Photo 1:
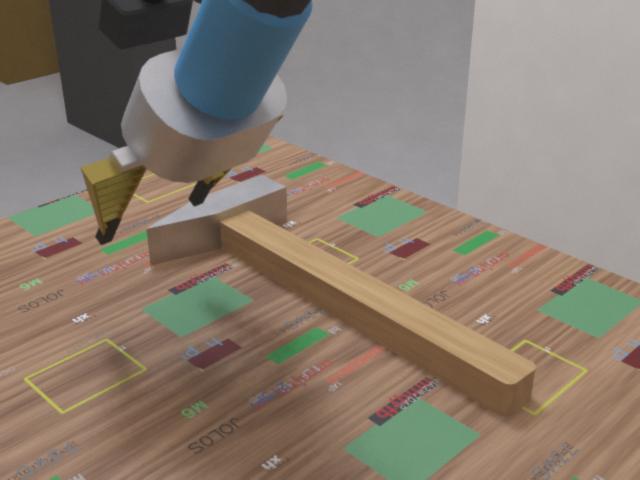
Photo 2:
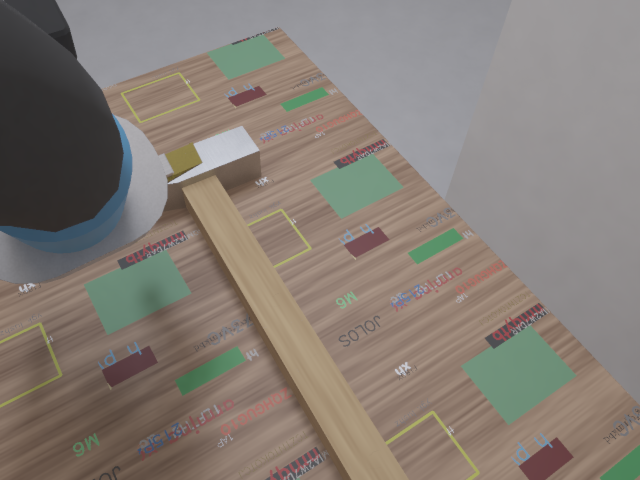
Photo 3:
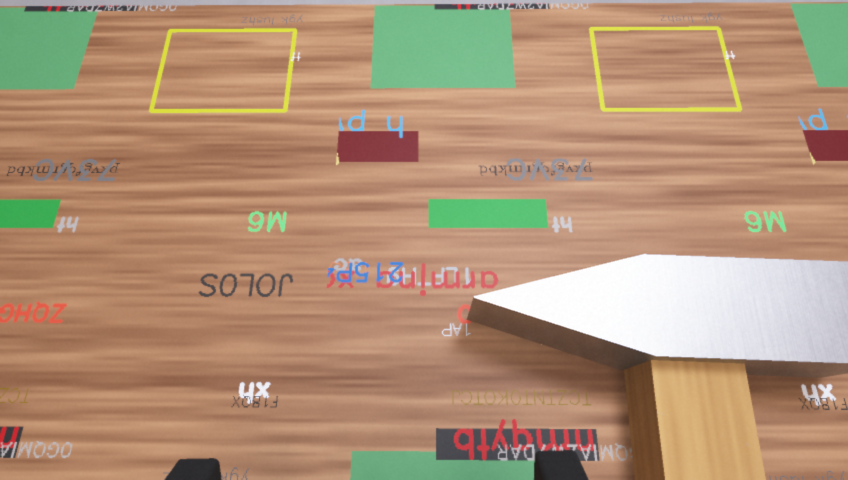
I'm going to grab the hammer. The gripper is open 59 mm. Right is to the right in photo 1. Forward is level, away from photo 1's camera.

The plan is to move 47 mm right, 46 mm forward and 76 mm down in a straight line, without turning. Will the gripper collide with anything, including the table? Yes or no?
Yes
